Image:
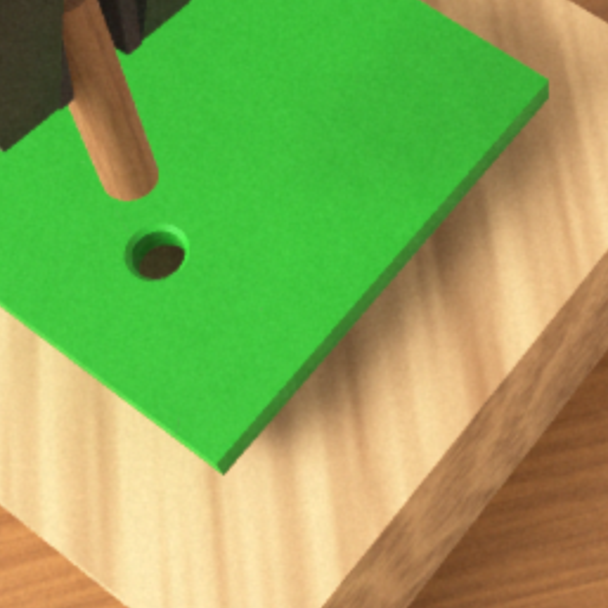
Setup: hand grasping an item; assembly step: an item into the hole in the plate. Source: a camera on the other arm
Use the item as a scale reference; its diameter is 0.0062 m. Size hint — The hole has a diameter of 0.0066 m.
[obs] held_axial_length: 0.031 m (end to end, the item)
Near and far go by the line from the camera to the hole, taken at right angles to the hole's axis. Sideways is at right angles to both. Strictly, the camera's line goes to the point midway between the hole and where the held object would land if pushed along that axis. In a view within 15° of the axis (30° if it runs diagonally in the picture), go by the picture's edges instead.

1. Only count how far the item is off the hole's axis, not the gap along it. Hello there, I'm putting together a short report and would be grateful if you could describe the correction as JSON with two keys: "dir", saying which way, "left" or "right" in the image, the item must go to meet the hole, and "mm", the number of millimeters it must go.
{"dir": "left", "mm": 1}
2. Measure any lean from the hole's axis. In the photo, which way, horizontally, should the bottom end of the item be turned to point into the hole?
Right
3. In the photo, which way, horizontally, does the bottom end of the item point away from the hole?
Left
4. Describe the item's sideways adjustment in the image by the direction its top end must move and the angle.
Left, 3.7°
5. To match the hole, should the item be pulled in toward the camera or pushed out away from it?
Pushed out
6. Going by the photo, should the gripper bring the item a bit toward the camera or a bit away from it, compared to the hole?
A bit away from the camera, 2 mm.
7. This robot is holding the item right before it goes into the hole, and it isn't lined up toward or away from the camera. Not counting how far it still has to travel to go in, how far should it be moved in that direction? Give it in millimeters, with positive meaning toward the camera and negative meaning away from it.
-2 mm
